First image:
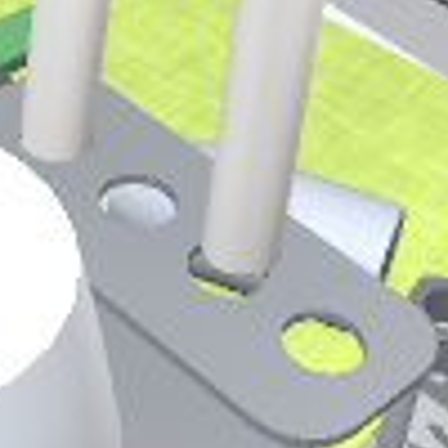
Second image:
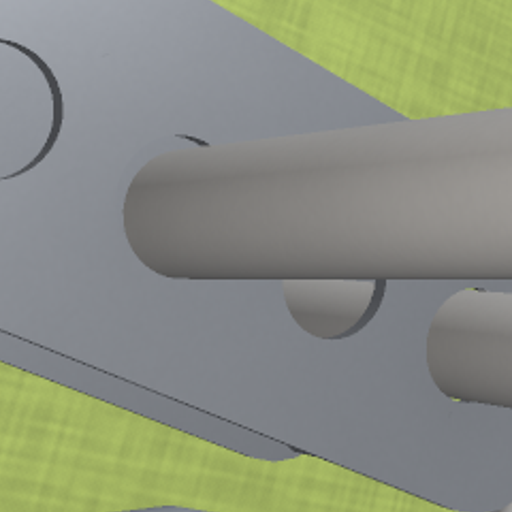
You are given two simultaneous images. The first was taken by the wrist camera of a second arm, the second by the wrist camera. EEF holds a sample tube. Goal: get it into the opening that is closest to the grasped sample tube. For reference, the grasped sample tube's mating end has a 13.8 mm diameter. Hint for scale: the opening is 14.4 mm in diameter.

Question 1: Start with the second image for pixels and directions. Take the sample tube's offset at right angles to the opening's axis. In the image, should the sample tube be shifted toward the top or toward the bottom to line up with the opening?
Toward the top

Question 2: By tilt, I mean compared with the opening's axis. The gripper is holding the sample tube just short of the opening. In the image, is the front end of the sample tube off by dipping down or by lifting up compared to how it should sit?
down

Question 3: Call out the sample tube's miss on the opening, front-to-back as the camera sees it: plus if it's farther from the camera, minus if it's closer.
-1.4 mm

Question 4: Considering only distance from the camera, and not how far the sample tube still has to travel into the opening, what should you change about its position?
Move it farther from the camera
